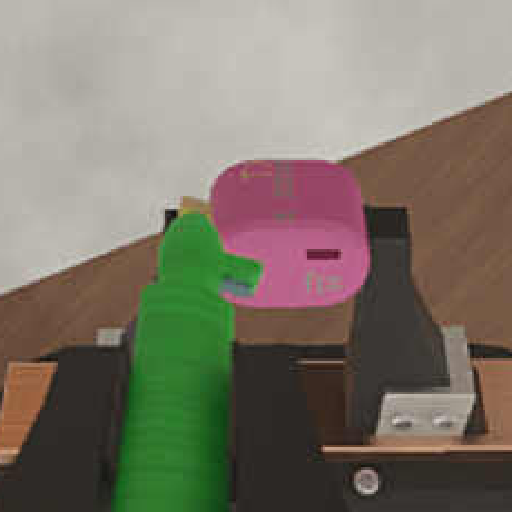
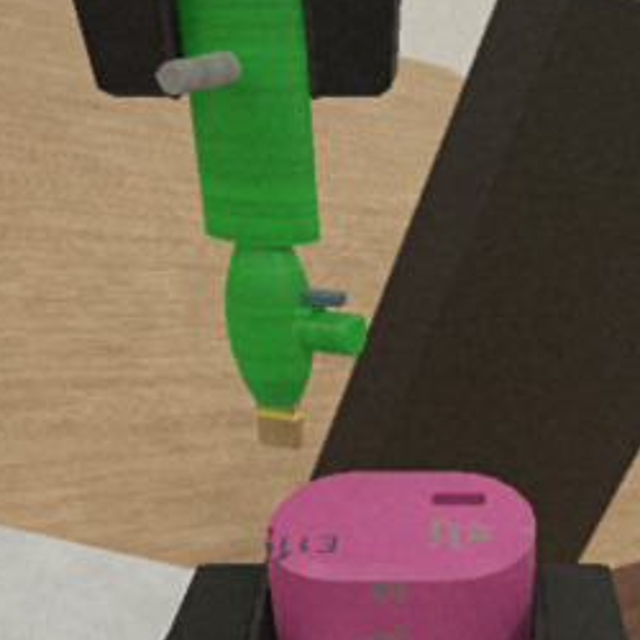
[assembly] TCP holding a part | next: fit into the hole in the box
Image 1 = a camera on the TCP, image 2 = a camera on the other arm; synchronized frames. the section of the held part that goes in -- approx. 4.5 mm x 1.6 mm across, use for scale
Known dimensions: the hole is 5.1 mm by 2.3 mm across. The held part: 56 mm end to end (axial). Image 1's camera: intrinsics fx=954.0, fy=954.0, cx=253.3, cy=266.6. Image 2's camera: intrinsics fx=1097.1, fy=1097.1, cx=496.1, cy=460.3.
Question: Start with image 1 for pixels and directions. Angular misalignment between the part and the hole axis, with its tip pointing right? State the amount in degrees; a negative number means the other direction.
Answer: 0
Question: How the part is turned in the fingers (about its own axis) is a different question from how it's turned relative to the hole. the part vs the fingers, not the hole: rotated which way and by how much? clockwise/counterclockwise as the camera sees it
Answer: clockwise, 19°
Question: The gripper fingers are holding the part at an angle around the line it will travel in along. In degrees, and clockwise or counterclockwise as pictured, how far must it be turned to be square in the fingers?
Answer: 19 degrees, counterclockwise
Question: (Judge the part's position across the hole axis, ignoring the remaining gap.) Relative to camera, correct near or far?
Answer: Far
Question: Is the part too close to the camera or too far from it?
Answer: Too close
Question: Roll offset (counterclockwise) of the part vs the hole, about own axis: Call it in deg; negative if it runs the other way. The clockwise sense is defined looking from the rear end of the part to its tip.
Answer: -19
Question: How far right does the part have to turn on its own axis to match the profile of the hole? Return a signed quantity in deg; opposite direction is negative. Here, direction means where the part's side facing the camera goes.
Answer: -19
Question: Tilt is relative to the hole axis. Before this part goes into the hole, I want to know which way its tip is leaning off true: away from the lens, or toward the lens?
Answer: Away from the lens
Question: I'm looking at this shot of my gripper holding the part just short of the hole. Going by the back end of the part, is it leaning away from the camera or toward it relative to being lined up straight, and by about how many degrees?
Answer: Toward the camera, 3°
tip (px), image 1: (196, 203)
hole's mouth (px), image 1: (323, 254)
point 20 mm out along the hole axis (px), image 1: (331, 354)
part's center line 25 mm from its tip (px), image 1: (186, 321)
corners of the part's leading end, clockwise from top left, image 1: (182, 194), (213, 202), (209, 211), (179, 203)
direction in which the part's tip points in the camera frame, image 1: [0.00, -0.62, 0.78]
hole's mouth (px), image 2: (458, 498)
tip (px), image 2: (282, 444)
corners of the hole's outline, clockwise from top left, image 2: (432, 492), (486, 492), (486, 505), (430, 505)
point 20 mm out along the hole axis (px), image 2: (454, 298)
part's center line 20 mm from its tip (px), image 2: (263, 251)
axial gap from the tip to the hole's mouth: 0.2 mm
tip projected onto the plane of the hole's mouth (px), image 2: (282, 446)
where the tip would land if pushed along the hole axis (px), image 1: (196, 202)
